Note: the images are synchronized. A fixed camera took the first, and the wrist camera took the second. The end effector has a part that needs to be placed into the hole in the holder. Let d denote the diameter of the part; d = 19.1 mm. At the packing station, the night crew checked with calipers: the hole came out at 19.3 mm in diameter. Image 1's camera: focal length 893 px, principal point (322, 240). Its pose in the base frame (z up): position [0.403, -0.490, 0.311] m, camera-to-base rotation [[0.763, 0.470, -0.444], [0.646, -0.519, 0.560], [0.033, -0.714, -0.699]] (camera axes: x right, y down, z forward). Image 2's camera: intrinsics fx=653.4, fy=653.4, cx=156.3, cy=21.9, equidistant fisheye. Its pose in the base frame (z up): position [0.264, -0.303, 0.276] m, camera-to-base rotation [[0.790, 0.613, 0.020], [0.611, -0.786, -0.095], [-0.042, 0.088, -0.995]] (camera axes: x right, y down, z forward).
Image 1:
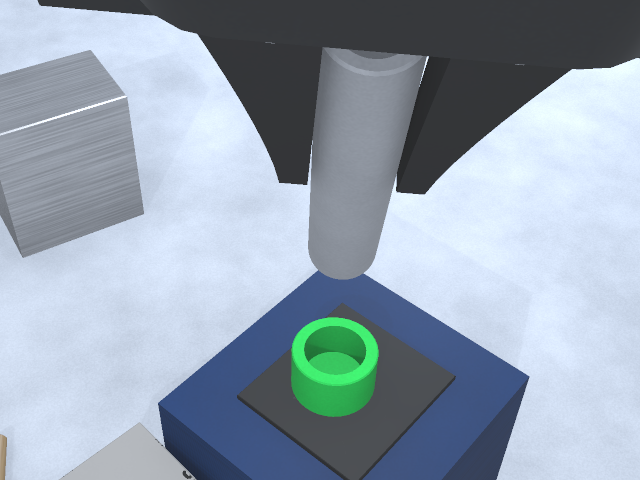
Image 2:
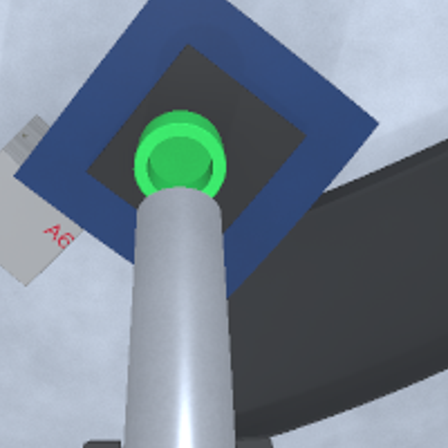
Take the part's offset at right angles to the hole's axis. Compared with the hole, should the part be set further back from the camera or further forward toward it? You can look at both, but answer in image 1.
Further forward
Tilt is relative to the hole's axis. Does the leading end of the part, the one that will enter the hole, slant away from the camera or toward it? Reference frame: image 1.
away
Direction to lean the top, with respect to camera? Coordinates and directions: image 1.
Away from the camera.
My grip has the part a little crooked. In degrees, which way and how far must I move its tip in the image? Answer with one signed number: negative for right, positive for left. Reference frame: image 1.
-2°
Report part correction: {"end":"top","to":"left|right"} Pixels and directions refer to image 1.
{"end":"top","to":"left"}
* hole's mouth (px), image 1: (335, 349)
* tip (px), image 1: (342, 246)
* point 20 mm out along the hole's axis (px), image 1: (338, 307)
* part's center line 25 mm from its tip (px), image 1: (347, 213)
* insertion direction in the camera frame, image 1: [-0.03, 0.71, 0.70]
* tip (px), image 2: (178, 216)
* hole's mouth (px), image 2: (179, 168)
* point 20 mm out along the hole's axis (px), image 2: (179, 191)
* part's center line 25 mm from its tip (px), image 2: (179, 306)
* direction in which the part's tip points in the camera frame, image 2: [0.02, -0.51, 0.86]
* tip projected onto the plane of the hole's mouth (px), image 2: (180, 161)
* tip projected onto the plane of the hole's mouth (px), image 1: (335, 344)
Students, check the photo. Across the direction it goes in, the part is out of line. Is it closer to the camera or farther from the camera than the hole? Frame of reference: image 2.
Closer
